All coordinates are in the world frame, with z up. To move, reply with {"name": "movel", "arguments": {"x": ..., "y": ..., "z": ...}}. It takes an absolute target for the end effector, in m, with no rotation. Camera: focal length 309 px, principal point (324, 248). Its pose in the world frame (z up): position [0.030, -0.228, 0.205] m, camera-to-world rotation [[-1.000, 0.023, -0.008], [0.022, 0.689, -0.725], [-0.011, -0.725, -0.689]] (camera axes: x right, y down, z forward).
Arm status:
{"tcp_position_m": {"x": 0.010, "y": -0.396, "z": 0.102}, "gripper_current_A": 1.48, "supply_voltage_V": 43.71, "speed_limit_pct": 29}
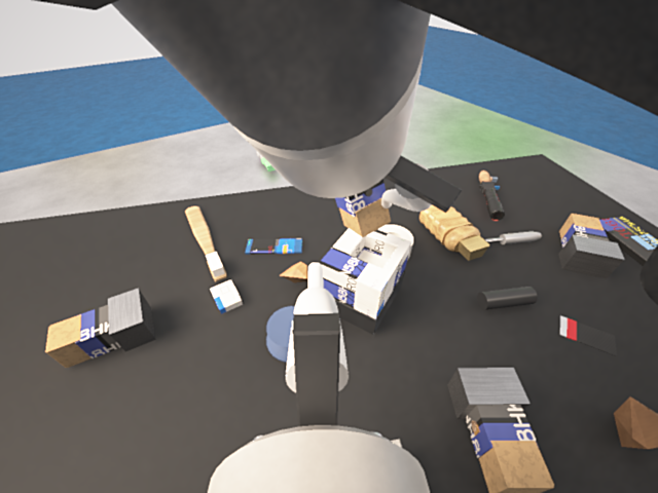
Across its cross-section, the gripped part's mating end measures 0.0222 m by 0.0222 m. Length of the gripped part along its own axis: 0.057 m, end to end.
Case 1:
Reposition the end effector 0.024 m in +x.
{"name": "movel", "arguments": {"x": 0.034, "y": -0.396, "z": 0.102}}
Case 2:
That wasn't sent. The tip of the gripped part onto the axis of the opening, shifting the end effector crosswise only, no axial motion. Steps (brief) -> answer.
Now at {"x": 0.010, "y": -0.396, "z": 0.102}
Move by {"x": -0.007, "y": -0.001, "z": 0.000}
x: 0.010 - 0.007 = 0.003
y: -0.396 - 0.001 = -0.397
z: 0.102 + 0.000 = 0.102
Answer: {"name": "movel", "arguments": {"x": 0.003, "y": -0.397, "z": 0.102}}
